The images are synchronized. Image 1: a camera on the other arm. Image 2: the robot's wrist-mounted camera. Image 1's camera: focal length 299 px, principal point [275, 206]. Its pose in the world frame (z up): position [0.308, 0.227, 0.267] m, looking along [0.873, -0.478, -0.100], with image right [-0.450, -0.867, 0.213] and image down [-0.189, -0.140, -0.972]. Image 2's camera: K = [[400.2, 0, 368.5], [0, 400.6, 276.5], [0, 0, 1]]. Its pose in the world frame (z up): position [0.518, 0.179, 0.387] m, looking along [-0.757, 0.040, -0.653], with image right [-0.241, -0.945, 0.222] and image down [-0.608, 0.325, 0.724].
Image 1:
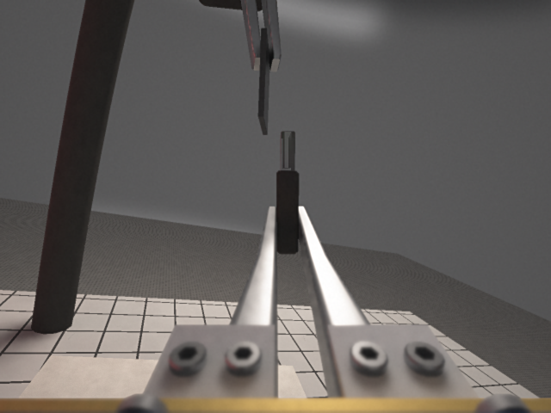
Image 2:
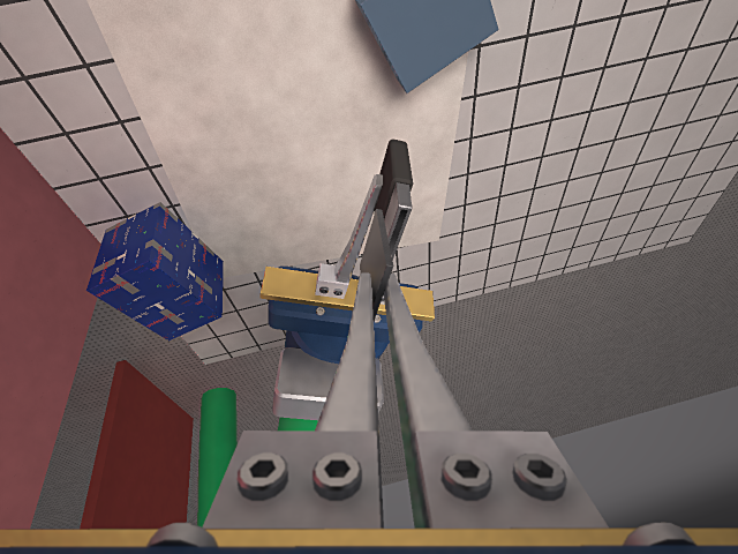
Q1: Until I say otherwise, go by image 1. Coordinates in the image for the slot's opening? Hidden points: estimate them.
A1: [286, 135]
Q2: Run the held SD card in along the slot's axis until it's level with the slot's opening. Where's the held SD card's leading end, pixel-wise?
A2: [263, 135]
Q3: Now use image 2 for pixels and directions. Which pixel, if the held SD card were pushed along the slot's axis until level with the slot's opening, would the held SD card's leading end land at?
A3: [370, 232]
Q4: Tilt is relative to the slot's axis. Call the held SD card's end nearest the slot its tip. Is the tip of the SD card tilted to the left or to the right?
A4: The tip is tilted to the left.
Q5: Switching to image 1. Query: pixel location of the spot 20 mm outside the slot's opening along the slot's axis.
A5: [286, 82]
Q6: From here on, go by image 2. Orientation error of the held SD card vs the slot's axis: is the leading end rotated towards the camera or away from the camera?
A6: Away
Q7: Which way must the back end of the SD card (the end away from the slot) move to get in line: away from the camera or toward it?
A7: Away from the camera
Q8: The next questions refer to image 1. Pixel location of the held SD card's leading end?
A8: [263, 127]
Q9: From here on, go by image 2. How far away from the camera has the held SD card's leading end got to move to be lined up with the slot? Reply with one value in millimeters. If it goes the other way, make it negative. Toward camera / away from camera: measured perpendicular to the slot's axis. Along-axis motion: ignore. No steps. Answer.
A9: 2.3
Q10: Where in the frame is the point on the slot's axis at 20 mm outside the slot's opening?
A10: [398, 276]
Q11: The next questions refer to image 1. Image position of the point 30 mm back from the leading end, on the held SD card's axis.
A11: [265, 51]
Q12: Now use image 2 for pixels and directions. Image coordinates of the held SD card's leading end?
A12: [370, 238]
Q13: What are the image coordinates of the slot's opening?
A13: [395, 236]
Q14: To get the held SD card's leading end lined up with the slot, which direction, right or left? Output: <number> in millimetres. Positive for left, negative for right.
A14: -8.9
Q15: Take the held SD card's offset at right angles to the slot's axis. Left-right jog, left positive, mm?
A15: -8.9 mm
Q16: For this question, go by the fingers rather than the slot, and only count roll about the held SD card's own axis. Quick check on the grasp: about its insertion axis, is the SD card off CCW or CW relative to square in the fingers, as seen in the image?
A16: CW
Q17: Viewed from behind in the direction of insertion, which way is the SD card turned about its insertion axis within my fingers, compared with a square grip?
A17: Clockwise
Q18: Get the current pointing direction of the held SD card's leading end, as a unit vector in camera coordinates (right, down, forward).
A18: [-0.08, -0.62, 0.78]
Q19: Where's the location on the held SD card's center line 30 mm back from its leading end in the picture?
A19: [378, 293]
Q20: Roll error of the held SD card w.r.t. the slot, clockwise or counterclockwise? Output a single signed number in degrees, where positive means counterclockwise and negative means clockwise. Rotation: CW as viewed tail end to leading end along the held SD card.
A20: -2
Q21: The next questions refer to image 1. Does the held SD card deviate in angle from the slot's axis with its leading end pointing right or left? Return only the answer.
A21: Left
